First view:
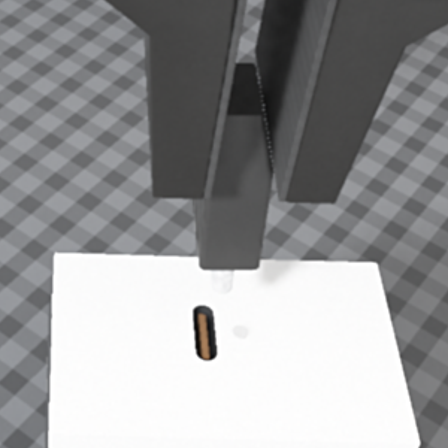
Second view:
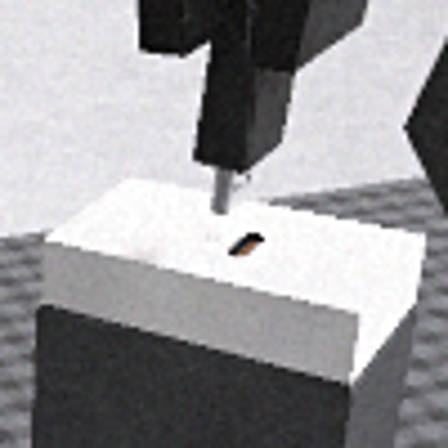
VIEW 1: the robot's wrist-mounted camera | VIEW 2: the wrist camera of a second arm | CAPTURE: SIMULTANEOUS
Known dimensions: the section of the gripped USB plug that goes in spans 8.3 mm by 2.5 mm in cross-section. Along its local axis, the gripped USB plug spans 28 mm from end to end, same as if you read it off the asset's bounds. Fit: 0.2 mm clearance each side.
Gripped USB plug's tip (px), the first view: (220, 268)
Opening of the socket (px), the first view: (204, 332)
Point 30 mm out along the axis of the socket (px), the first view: (241, 154)
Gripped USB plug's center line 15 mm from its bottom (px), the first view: (229, 180)
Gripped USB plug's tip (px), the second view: (228, 204)
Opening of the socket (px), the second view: (245, 244)
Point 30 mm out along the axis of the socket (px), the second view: (270, 19)
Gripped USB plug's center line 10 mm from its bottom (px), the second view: (241, 131)
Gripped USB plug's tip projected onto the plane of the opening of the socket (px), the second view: (223, 254)
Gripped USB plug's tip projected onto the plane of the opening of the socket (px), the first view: (212, 304)
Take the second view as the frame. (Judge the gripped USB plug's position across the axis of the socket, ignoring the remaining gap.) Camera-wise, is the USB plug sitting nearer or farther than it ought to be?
nearer
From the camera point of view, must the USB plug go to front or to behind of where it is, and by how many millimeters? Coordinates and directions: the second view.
To behind, 4 mm
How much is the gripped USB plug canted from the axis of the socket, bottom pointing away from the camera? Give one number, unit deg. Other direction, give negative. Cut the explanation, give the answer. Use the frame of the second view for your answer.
1
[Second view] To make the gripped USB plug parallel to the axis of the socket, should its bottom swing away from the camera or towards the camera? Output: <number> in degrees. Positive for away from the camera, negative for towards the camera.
-1
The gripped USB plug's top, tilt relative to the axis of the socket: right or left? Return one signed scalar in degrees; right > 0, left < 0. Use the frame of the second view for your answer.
4
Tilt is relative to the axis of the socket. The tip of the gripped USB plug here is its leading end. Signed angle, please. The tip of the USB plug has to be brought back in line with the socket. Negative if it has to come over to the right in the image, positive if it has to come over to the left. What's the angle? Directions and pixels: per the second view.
-4°
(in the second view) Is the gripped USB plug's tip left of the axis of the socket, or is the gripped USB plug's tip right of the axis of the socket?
Left
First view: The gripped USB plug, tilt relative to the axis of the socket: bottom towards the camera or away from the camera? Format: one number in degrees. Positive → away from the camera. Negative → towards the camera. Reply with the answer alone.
1
